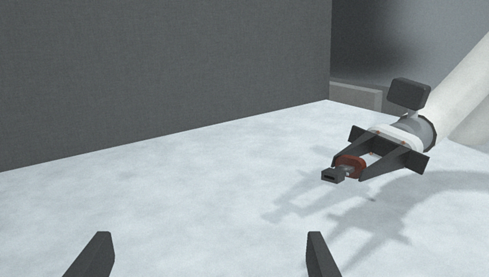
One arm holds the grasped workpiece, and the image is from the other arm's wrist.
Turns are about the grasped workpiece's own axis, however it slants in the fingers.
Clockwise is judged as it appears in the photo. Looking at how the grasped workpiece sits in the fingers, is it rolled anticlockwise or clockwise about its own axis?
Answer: anticlockwise
